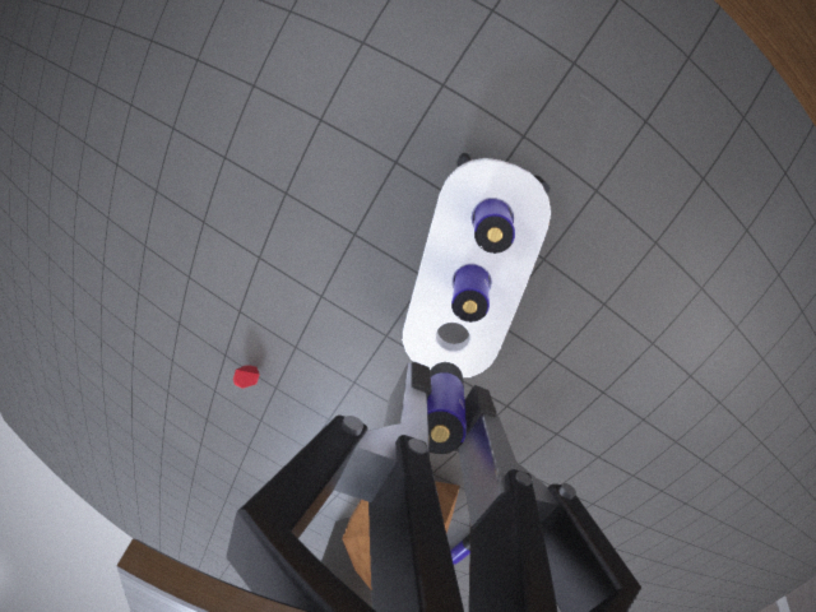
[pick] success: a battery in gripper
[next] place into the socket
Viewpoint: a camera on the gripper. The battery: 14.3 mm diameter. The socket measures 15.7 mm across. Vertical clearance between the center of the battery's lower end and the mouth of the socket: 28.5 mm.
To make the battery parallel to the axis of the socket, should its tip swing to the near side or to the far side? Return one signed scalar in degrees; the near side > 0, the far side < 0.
+20
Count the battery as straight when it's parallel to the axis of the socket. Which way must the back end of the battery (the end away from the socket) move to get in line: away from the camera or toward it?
Away from the camera
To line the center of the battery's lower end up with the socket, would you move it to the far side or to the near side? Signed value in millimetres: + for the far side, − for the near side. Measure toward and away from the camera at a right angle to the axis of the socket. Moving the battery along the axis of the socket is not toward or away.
-1.7
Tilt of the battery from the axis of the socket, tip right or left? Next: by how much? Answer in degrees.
1° left
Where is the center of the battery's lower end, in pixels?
[445, 378]
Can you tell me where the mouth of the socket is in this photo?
[452, 337]
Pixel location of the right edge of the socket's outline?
[469, 340]
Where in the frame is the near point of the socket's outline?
[454, 323]
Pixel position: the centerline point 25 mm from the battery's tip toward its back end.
[443, 400]
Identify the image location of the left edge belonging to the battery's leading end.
[427, 376]
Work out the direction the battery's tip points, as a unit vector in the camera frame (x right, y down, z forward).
[0.12, -0.12, 0.99]
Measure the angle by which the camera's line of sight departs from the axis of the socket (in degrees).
32
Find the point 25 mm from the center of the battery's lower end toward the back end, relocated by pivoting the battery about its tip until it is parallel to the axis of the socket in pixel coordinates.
[438, 422]
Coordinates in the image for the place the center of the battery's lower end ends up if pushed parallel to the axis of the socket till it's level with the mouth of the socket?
[451, 340]
